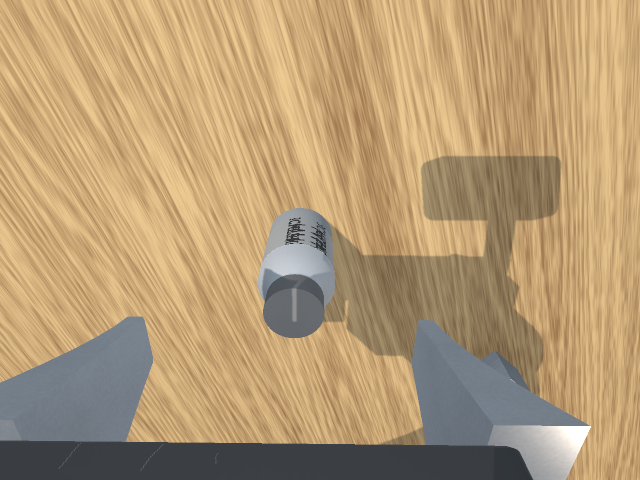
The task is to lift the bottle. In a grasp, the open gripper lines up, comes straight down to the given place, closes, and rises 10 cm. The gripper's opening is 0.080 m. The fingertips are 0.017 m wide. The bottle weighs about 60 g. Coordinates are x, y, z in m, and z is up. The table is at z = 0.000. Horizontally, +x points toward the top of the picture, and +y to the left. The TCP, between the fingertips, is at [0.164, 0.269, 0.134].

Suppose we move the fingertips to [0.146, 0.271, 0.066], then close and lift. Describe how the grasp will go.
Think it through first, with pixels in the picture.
Open fingertips: [206, 272] and [375, 274]
Their height above the table: 0.066 m
Way in: clear.
The fingers overlap it by 0.014 m from their tips.
Width at the pads: 0.027 m
Once gripped, the pads press on it head-on.
Weight: about 60 g
Center of mass: [298, 265], 0.009 m horizontally from the middle of where it's gripped
The pads can hold that.
Answer: It's held firmly, and lifts cleanly.

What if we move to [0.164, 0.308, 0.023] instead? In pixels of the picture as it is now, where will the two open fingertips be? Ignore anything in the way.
[155, 204] and [301, 207]

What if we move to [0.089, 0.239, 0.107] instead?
[272, 429] and [451, 431]
